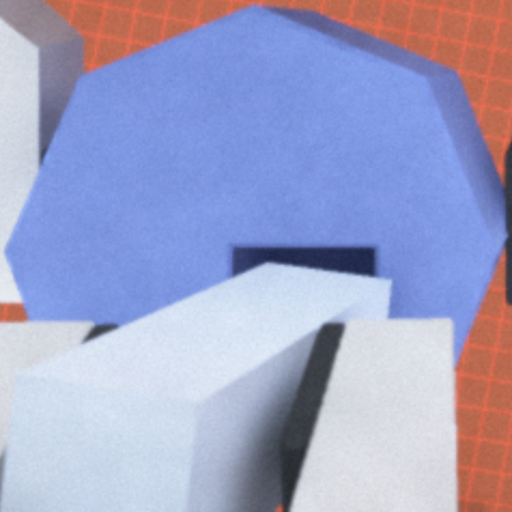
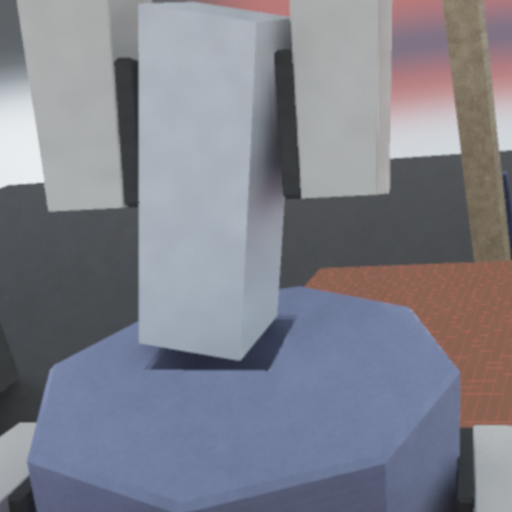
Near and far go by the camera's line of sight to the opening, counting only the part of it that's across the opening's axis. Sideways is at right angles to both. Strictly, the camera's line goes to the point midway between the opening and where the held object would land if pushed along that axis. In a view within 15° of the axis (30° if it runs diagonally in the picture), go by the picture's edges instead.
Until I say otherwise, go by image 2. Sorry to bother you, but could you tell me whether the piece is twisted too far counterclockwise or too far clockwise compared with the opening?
Clockwise

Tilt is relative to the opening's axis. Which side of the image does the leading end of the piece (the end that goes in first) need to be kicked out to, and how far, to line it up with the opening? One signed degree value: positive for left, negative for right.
-7°

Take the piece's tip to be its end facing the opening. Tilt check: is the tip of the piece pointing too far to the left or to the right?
left

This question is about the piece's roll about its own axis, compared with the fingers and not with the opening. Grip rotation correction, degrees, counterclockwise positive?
+6°

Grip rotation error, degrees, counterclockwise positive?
-6°

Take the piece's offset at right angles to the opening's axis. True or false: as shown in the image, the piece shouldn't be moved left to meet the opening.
True

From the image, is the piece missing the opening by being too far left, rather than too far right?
Yes

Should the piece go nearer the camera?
Yes

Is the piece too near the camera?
No

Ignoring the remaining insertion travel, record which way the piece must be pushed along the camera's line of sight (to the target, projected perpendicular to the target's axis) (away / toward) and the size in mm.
Toward, 1.9 mm
